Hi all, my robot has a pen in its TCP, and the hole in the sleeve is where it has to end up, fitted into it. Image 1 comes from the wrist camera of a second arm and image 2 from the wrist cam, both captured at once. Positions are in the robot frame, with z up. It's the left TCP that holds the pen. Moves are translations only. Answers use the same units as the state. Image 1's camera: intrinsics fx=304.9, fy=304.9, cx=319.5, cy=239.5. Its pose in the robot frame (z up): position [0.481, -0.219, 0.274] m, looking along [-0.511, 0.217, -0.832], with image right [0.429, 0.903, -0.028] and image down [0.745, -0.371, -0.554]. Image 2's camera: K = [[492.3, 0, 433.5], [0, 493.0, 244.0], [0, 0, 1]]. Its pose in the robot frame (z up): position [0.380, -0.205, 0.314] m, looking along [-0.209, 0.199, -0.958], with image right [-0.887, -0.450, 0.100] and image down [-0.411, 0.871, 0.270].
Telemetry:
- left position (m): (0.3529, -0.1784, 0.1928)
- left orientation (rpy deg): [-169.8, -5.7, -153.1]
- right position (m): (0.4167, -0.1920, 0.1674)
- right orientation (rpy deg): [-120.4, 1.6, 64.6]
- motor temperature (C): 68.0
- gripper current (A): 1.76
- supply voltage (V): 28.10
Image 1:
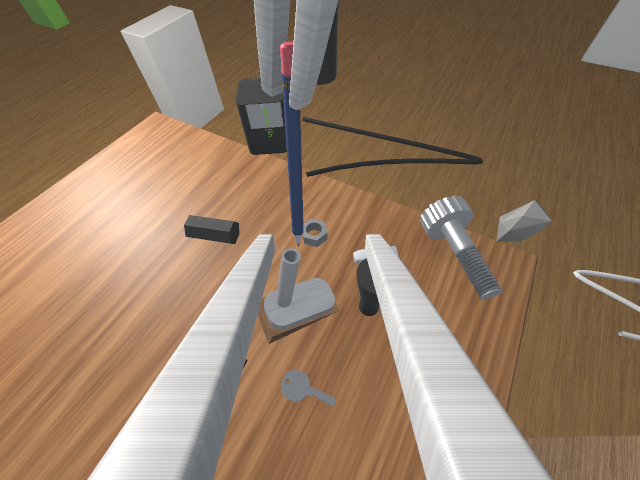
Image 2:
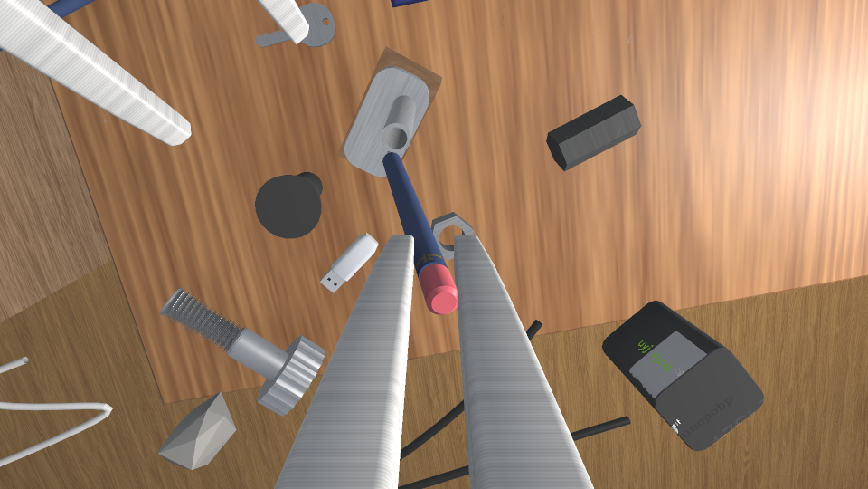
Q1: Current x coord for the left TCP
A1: 0.3529 m
